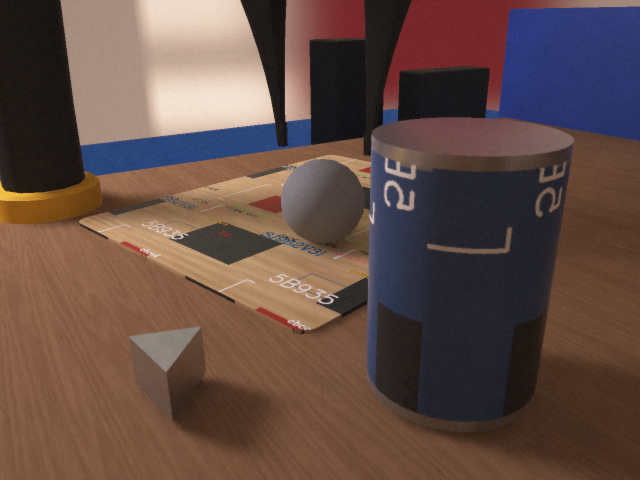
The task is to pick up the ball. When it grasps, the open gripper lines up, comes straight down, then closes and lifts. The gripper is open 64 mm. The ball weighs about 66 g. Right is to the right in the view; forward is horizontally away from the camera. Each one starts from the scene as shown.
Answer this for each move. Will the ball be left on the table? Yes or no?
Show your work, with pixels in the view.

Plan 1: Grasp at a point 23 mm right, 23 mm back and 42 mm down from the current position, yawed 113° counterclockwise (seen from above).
Open fingertips: (356, 230) and (359, 201)
Their height above the table: 21 mm
Way in: clear.
The fingers overlap it by 29 mm from their tips.
They only catch its edge, so the first finger pushes it aside.
Answer: Yes

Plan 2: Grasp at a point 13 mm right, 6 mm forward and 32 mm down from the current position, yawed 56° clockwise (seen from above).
Open fingertips: (336, 178) and (349, 203)
Their height above the table: 31 mm
Way in: a finger hits the ball at (345, 171).
Answer: Yes

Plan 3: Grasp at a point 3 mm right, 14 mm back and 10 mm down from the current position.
Open fingertips: (289, 163) and (371, 173)
Their height above the table: 53 mm
Way in: clear.
The fingers overlap it by 7 mm from their tips.
They meet a corner or a slope.
That's too steep for friction to hold.
Answer: Yes

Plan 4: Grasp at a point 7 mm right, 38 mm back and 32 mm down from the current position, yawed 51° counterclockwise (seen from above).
Open fingertips: (290, 216) and (376, 203)
Their height above the table: 30 mm
Way in: clear.
The fingers overlap it by 23 mm from their tips.
They meet a corner or a slope.
That's too steep for friction to hold.
Answer: Yes

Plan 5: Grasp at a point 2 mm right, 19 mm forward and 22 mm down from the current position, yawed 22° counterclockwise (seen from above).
Open fingertips: (285, 171) and (369, 172)
Their height above the table: 41 mm
Way in: clear.
Between the pads: nothing. They close 7 mm to the side of it.
Answer: Yes
